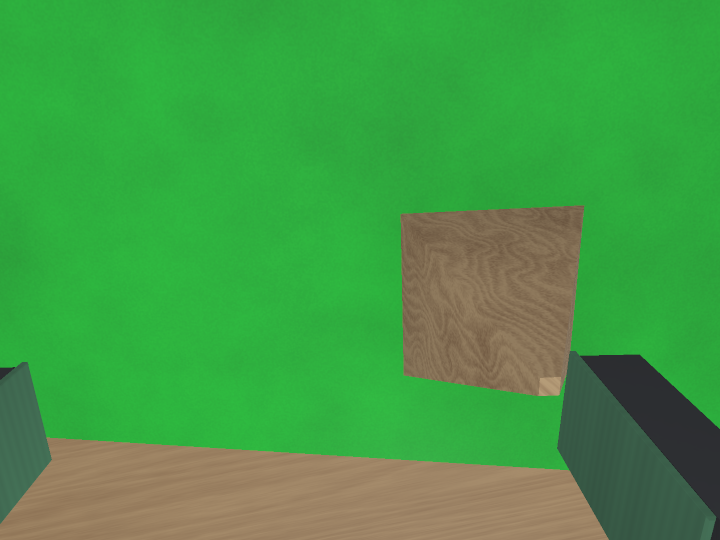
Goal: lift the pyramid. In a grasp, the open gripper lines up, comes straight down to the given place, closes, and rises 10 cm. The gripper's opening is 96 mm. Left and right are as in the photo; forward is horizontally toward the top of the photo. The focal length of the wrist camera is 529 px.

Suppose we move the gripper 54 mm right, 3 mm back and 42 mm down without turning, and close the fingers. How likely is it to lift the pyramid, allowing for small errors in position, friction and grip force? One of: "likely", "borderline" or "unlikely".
borderline

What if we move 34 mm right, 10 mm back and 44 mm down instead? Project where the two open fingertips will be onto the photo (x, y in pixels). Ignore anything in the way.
(267, 348) and (621, 341)
